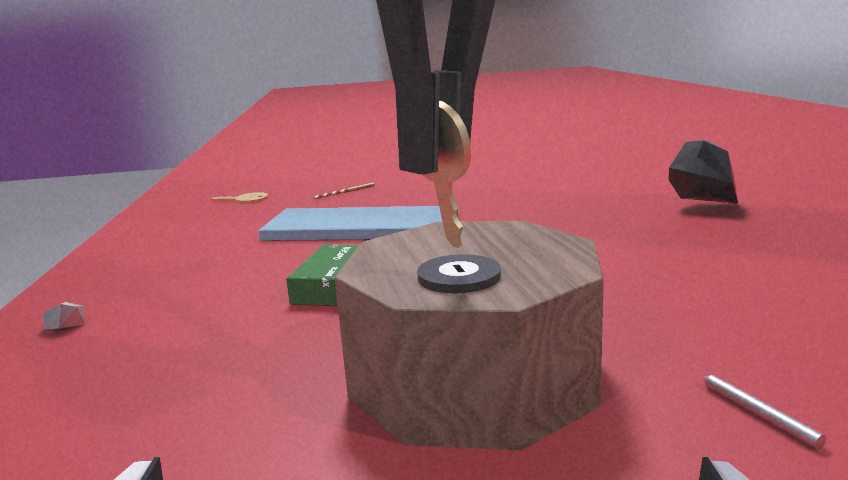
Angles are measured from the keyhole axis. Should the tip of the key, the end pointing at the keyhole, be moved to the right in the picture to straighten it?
No
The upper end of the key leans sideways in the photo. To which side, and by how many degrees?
Left, 8°
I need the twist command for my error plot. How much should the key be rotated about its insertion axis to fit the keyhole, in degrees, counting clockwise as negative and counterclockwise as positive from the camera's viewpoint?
-31°
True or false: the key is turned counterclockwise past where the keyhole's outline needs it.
True
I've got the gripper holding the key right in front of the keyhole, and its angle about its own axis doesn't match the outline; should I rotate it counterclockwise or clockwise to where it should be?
Rotate it 31° clockwise.
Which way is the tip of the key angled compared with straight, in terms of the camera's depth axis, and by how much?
Away from the camera, 3°
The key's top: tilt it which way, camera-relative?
Away from the camera.
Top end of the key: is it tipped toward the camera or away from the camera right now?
toward
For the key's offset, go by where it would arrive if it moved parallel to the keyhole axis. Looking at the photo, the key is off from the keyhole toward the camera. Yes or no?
Yes
